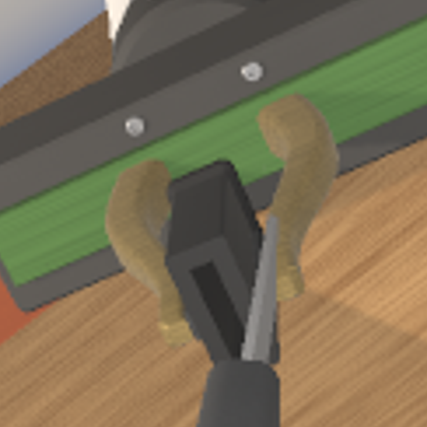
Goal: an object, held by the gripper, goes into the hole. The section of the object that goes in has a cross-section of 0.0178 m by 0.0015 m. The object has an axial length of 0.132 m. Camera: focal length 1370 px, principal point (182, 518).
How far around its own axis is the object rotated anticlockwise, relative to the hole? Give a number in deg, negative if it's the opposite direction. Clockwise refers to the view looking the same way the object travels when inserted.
-23
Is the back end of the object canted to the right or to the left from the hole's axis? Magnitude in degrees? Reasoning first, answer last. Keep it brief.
Tip at (275, 245)
50 mm back along its center line: (251, 384)
If it were straight, that would be at (281, 367)
The difference has a component of 30.3 px to the left
At about 6.76 px/mm, that's 30.3 / 6.76 = 4.5 mm
Its back end leans asin(4.5 / 50) = 5° that way, so its tip points to the right
Final answer: left, 5 deg
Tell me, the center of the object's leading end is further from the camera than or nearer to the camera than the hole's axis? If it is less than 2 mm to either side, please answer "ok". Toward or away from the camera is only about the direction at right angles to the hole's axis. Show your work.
Tip at (275, 245), hole at (223, 312)
Gap along the axis ≈ 13.9 mm
Pushed straight in, it lands at (273, 218)
Its miss has a component of 93.0 px nearer to the camera
Scale that way ≈ 4.95 px/mm
Offset = 93.0 / 4.95 = 18.8 mm
Final answer: nearer
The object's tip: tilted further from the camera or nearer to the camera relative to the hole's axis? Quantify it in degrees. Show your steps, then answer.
Tip at (275, 245)
50 mm back along its center line: (251, 384)
If it were straight, that would be at (281, 367)
The difference has a component of 17.1 px further from the camera
At about 6.09 px/mm, that's 17.1 / 6.09 = 2.8 mm
Its back end leans asin(2.8 / 50) = 3° that way, so its tip points nearer to the camera
Final answer: nearer, 3 deg
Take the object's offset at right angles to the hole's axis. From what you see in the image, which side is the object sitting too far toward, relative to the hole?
The right
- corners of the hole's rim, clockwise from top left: (189, 270), (212, 260), (256, 353), (233, 362)
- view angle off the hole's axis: 23 deg
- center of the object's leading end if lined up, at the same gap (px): (222, 342)
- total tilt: 6 deg
